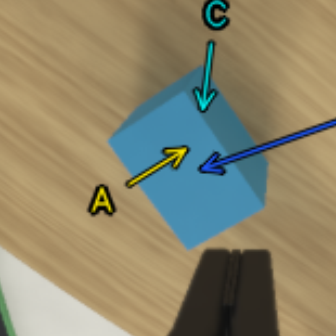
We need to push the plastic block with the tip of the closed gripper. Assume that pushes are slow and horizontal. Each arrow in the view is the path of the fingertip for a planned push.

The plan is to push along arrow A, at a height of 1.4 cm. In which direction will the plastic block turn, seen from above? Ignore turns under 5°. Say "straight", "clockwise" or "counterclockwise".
straight
